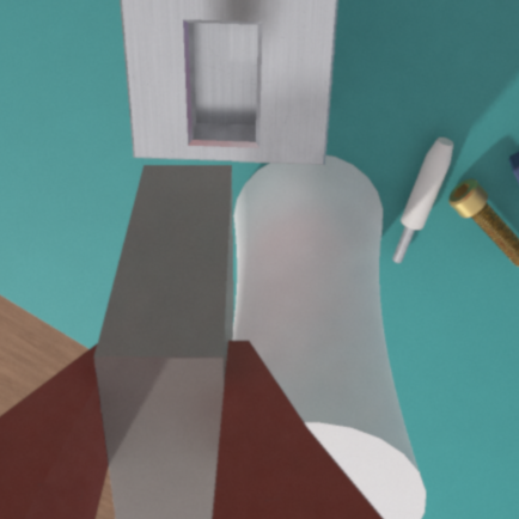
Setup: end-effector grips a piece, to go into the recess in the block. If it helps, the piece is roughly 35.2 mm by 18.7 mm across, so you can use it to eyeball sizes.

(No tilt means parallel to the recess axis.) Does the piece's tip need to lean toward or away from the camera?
It needs to lean toward the camera.
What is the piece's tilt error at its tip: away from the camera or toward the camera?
The tip is off by 6.3° away from the camera.
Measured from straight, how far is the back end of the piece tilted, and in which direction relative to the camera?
6.3°, toward the camera
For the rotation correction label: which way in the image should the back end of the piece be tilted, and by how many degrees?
Left, 1.8°
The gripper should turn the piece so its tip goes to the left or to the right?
So the tip goes to the right.
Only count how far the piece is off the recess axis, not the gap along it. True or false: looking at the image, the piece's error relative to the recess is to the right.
False
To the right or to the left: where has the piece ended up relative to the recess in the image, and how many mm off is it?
To the left, 1.0 mm
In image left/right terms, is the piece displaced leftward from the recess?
Yes
